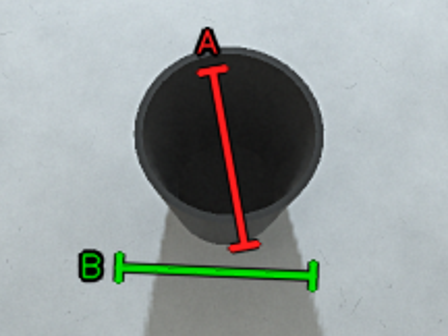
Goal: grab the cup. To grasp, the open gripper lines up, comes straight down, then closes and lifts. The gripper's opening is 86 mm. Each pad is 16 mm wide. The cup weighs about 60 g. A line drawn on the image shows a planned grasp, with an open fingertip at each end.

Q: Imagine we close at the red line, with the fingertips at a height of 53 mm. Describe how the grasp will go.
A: It's held firmly, and lifts cleanly.
